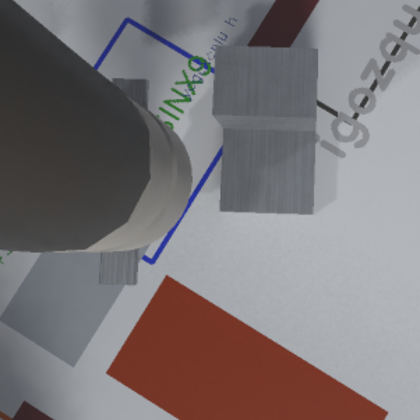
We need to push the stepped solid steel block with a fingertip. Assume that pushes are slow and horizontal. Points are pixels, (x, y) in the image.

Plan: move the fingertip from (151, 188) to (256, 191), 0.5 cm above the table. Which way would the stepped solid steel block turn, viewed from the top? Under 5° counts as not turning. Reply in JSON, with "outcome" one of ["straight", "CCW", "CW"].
{"outcome": "CCW"}
